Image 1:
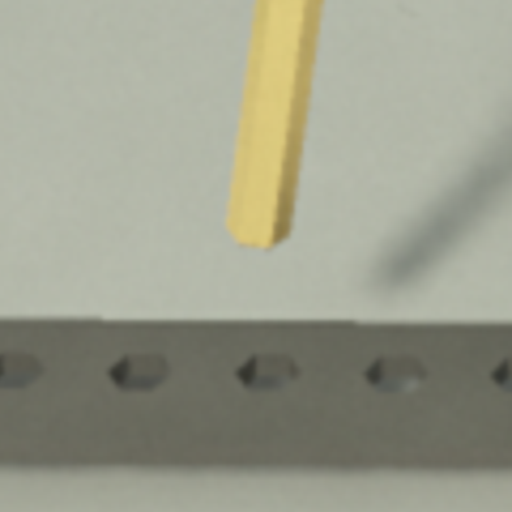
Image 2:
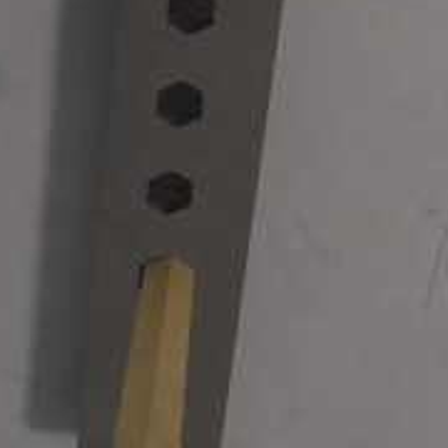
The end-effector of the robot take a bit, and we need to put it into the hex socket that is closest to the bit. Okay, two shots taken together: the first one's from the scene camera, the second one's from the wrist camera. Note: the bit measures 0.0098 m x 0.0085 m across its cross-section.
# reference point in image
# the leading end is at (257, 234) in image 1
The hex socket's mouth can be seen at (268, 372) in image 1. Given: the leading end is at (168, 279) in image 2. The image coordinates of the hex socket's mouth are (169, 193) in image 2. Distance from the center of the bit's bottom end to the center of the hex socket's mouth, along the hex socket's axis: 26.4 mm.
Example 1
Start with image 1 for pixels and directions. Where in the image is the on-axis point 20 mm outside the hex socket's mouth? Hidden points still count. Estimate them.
(259, 268)
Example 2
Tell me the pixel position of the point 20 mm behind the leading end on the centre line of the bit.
(273, 121)
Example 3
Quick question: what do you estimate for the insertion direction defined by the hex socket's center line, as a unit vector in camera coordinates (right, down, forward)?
[-0.02, 0.85, 0.53]
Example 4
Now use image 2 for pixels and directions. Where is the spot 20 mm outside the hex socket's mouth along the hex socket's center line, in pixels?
(168, 256)
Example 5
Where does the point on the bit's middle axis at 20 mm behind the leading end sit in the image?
(159, 344)
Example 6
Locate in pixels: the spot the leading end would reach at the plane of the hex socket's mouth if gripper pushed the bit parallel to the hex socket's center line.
(169, 192)
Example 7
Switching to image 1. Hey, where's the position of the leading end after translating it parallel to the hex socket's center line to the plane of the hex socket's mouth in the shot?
(269, 372)
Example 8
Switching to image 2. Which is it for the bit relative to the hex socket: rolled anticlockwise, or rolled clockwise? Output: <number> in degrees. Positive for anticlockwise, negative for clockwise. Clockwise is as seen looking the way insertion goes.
-1
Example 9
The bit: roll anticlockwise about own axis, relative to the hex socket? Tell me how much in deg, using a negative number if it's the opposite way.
-1
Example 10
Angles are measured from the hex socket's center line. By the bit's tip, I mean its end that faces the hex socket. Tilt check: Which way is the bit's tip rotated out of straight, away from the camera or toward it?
The tip is rotated 10° away from the camera.
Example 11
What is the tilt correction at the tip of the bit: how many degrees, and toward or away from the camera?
10° toward the camera
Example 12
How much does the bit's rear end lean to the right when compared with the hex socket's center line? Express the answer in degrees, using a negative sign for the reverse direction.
-3
